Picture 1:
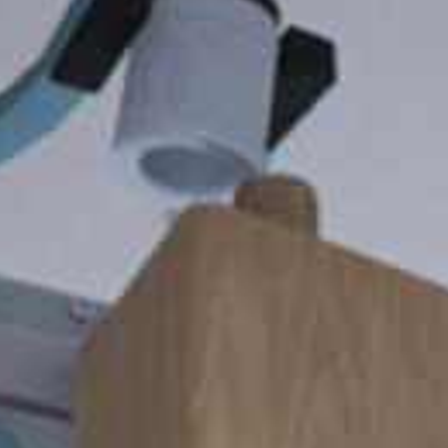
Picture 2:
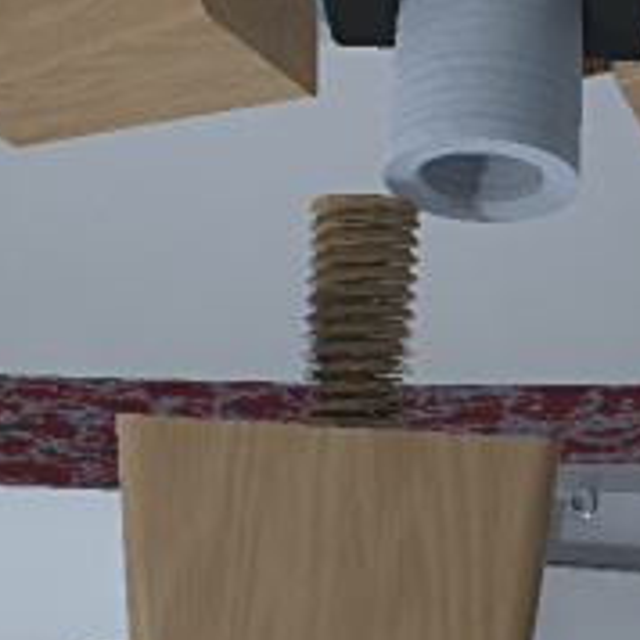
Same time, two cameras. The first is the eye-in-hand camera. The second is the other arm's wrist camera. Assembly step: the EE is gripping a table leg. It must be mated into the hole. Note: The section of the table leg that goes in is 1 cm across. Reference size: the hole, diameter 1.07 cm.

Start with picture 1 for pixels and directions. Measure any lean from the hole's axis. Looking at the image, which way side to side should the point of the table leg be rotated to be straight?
Right
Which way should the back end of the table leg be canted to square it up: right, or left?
It should be canted left.
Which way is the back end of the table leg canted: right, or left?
It's canted right.
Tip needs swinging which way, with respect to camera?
Toward the camera.
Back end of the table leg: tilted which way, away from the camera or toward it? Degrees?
Toward the camera, 13°
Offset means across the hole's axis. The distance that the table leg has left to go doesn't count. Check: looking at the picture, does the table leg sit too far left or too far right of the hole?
Too far right
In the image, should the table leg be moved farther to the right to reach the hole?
No
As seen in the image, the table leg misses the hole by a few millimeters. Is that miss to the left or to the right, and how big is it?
To the right, 10.3 mm
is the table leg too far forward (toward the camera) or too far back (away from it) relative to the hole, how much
too far back, 0.9 mm
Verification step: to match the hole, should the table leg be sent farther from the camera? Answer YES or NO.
NO
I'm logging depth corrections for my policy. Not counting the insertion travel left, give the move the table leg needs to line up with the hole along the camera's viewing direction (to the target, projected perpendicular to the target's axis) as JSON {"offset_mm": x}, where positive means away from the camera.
{"offset_mm": -0.9}
